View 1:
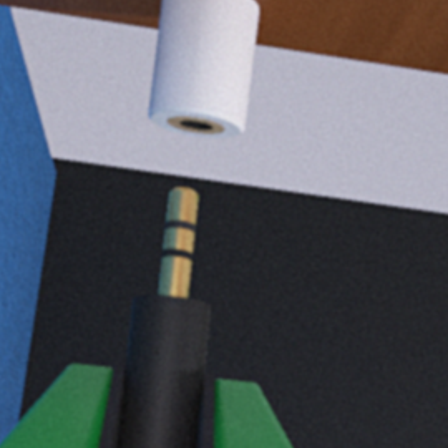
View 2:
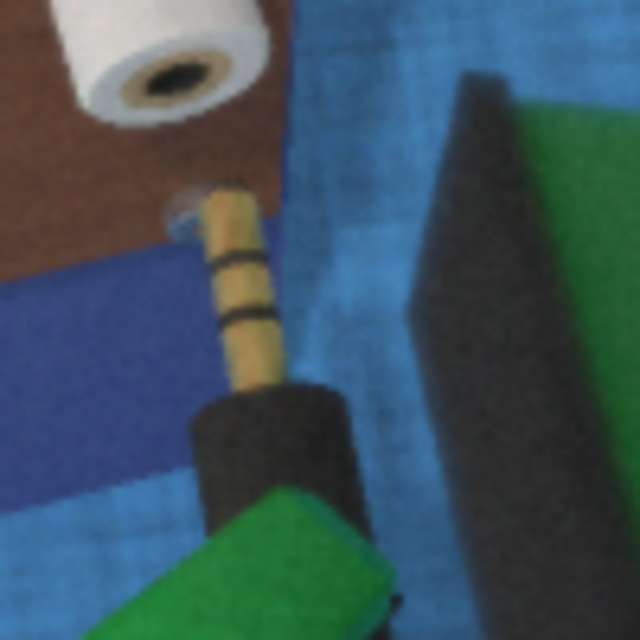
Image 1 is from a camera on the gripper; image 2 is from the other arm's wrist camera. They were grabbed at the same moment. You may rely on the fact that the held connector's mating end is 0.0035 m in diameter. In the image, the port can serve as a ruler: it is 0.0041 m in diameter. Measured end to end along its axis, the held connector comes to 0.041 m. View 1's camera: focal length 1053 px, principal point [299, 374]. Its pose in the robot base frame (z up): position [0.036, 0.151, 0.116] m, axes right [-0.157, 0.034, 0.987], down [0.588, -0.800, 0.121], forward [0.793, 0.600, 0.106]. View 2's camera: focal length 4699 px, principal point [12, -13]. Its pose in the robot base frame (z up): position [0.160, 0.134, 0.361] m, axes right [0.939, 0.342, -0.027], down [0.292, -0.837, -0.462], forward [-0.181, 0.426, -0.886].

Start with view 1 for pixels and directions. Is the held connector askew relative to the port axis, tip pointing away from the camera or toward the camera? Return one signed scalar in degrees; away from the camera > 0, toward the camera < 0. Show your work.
If it were straight, the held connector would be seen about 79° from end-on
It's seen about 72° from end-on
Its back end leans 79 - 72 = 7° toward the camera, so its tip points away from the camera
Answer: 7
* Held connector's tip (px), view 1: [184, 190]
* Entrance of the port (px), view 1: [196, 125]
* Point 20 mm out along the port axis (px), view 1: [175, 289]
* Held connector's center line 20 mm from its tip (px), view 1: [166, 353]
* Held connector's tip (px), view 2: [225, 197]
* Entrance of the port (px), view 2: [176, 79]
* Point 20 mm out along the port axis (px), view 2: [271, 383]
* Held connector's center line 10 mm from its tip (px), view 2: [255, 352]
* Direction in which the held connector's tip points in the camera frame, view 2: [-0.15, -0.87, 0.48]
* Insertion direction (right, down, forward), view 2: [-0.25, -0.85, 0.45]
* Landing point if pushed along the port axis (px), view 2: [188, 79]
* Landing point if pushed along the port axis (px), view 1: [192, 126]
